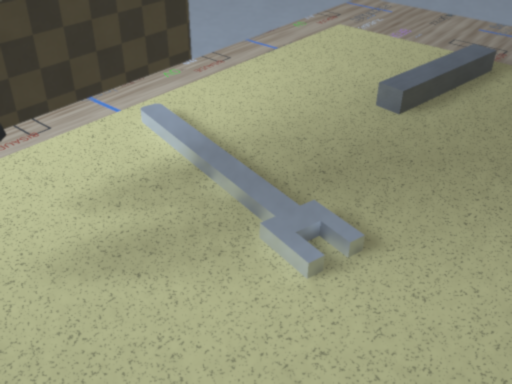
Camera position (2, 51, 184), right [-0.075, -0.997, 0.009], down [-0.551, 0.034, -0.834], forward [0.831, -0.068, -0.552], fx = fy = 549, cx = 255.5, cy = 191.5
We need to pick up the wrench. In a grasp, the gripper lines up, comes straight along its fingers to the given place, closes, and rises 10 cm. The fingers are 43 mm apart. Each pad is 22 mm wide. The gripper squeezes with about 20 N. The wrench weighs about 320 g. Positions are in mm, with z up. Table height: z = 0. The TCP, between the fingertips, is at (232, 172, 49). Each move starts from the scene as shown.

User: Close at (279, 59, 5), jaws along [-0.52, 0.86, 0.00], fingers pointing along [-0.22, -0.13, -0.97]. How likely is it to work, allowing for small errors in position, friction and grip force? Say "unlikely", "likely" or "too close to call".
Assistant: unlikely

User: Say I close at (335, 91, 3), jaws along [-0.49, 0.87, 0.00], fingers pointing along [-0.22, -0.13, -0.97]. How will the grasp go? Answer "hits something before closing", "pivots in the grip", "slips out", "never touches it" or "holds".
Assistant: hits something before closing

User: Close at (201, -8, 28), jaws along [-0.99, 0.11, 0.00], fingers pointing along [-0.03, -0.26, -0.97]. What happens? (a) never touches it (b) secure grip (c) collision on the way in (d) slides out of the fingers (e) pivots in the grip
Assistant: a

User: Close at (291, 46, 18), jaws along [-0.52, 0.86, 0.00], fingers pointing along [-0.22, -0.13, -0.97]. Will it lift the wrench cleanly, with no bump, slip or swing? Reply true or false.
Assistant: false

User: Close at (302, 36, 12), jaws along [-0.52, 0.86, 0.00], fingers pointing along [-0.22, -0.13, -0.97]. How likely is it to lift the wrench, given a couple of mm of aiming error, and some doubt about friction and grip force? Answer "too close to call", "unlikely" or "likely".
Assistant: too close to call

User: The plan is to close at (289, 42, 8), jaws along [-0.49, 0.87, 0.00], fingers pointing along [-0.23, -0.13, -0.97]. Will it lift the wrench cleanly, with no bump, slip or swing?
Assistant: Yes.

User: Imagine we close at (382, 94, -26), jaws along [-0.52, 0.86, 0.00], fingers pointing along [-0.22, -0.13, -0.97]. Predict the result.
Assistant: A finger hits the table on the way in.
